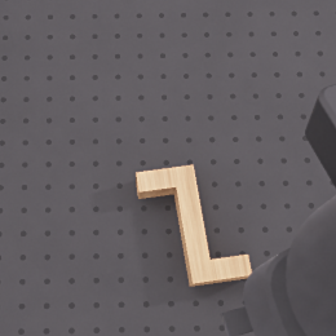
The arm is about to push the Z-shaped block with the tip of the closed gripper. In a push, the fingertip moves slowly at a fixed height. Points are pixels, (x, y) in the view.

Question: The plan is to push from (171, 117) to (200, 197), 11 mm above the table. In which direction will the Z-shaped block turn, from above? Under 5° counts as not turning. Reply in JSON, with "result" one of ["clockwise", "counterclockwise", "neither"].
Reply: {"result": "clockwise"}

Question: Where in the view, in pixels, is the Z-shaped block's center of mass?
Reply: (191, 225)

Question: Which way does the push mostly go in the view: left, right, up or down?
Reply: down
